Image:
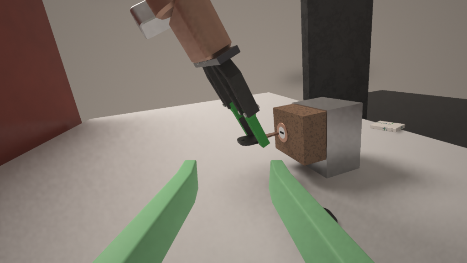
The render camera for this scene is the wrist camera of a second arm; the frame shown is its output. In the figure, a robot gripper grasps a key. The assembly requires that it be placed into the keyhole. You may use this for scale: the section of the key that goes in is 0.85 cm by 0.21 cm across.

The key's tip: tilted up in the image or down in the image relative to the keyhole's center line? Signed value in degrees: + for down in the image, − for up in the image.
0
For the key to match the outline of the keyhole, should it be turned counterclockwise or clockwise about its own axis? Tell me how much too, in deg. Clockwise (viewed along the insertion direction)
Can't tell exactly from this view: somewhere between 7° clockwise and 57° counterclockwise. A closer look or another angle would help.
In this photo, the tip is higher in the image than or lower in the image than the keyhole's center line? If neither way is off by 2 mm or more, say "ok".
ok
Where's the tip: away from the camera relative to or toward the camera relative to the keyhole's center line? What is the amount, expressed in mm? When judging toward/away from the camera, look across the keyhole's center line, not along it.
Hard to tell from this view: somewhere between 8 mm toward and 3 mm away. I'd look again from closer, or from another side.
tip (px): (278, 133)
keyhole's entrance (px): (281, 132)
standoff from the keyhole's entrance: 4 mm
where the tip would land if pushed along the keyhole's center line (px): (281, 132)
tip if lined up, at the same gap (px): (278, 133)
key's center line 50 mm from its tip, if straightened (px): (239, 142)
